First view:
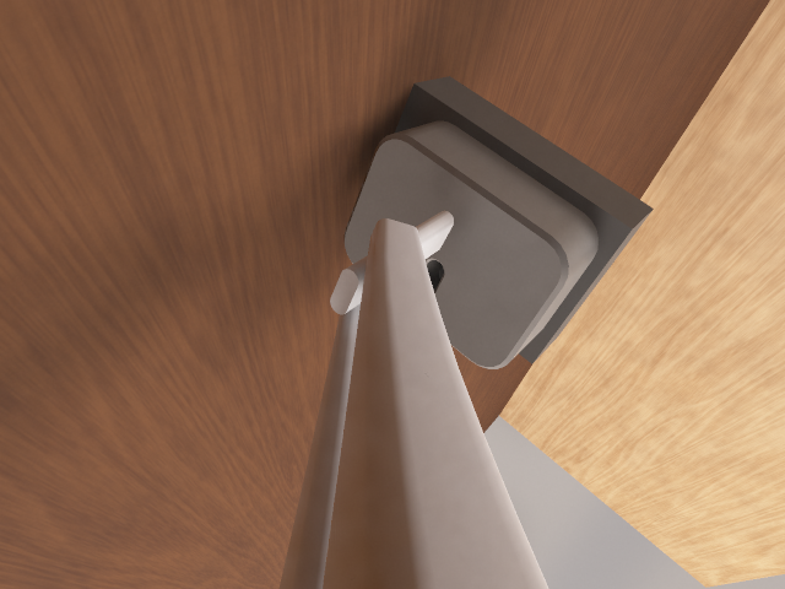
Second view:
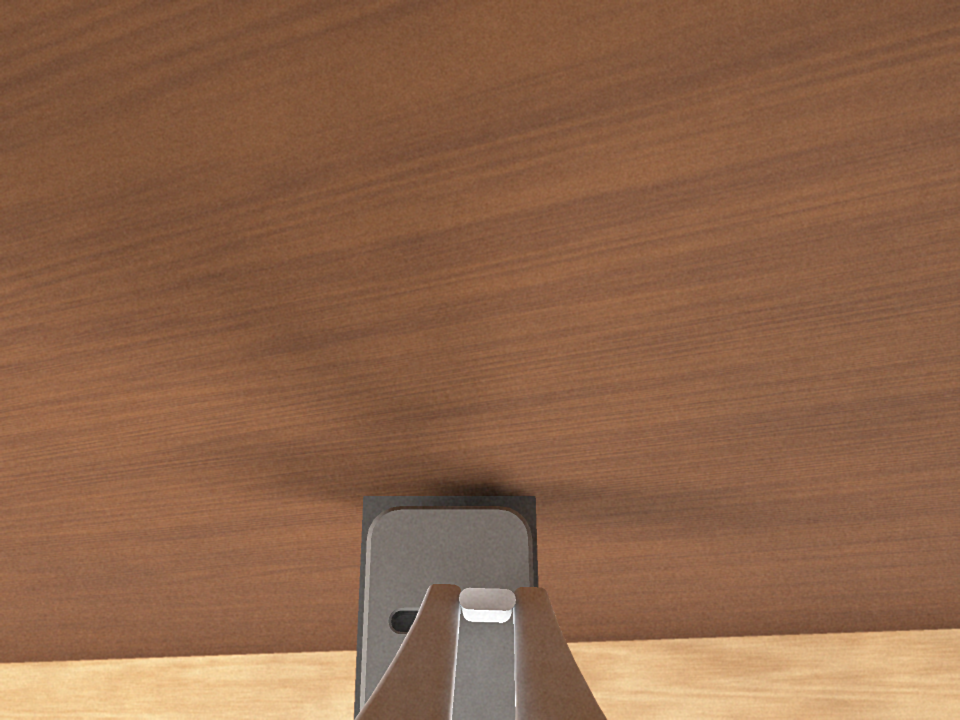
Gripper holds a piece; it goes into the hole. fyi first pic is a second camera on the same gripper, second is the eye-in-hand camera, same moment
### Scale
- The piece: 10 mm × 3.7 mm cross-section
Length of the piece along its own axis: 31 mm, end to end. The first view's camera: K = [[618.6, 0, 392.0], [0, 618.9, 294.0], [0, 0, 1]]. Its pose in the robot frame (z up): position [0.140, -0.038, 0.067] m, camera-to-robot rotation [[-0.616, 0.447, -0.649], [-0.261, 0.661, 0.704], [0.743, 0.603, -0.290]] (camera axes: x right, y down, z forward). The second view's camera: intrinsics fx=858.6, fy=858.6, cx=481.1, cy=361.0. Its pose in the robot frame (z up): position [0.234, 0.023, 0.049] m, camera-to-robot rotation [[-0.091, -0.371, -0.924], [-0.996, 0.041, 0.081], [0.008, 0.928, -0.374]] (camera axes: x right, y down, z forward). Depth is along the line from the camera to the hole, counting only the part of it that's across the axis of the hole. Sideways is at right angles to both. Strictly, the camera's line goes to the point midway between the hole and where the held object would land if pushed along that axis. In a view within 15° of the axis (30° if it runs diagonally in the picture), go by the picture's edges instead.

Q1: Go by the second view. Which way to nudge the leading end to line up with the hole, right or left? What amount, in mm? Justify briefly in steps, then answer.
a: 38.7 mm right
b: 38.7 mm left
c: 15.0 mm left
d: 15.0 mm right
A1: Leading end at (486, 612), hole at (416, 620)
Gap along the axis ≈ 4.7 mm
Pushed straight in, it lands at (486, 614)
Its miss has a component of 69.8 px right
Scale that way ≈ 4.66 px/mm
Offset = 69.8 / 4.66 = 15.0 mm
Final answer: c
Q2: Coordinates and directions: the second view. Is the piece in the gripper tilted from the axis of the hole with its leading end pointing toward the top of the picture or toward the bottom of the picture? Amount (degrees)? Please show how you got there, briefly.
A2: Leading end at (486, 612)
30 mm back along its center line: (487, 599)
If it were straight, that would be at (494, 595)
The difference has a component of 4.5 px toward the bottom of the picture
At about 5.8 px/mm, that's 4.5 / 5.8 = 0.8 mm
Its back end leans asin(0.8 / 30) = 2° that way, so its leading end points toward the top of the picture
Final answer: Up, 2°
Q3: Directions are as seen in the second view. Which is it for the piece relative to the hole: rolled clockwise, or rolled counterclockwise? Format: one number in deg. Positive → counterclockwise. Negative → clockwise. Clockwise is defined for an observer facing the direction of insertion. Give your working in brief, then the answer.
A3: Across its leading end, its midline runs from (463, 611) to (510, 613)
Matched to the hole, that would run from (463, 612) to (510, 612)
So it's rolled about 2° clockwise
Final answer: -2
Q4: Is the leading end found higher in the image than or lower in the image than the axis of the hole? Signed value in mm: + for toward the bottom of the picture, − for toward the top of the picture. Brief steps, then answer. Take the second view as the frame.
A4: Leading end at (486, 612), hole at (416, 620)
Gap along the axis ≈ 4.7 mm
Pushed straight in, it lands at (486, 614)
Its miss has a component of 6.3 px toward the top of the picture
Scale that way ≈ 4.84 px/mm
Offset = 6.3 / 4.84 = 1.3 mm
Final answer: -1.3
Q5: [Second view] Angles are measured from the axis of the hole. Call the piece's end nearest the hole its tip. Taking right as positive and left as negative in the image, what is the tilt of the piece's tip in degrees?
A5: 2°
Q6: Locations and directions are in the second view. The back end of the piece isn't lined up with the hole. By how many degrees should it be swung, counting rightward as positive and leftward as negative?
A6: +2°
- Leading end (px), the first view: (439, 231)
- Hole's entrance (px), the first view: (428, 280)
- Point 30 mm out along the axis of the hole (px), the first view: (343, 335)
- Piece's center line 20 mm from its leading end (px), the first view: (382, 268)
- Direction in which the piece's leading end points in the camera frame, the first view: [0.57, -0.40, 0.71]
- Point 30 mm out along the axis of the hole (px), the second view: (410, 605)
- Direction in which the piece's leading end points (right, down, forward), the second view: [0.00, 0.35, 0.94]
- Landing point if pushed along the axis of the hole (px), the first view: (451, 225)
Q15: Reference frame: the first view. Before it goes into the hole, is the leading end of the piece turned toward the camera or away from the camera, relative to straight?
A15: toward
